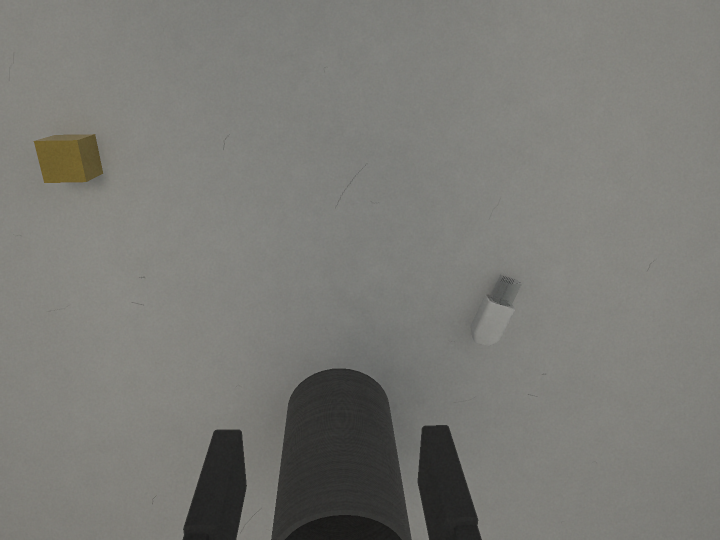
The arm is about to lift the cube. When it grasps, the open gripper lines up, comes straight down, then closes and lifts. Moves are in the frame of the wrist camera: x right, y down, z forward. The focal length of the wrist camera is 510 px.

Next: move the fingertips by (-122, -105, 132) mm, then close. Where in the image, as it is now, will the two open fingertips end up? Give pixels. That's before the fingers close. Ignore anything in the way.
(58, 148) and (144, 149)

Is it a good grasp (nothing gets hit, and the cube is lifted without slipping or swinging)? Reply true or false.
false
